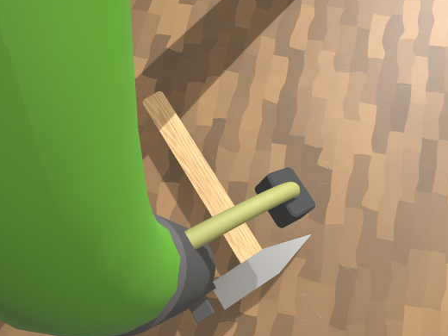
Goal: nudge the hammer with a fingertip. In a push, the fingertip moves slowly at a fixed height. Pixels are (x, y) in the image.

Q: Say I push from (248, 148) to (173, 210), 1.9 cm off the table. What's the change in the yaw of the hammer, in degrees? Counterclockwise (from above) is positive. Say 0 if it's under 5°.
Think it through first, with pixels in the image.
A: In the image, it goes mostly left.
The center of mass is at (249, 259).
The push's line passes above the center of mass.
Pushing left, above the center of mass, turns it counterclockwise.
Answer: 36
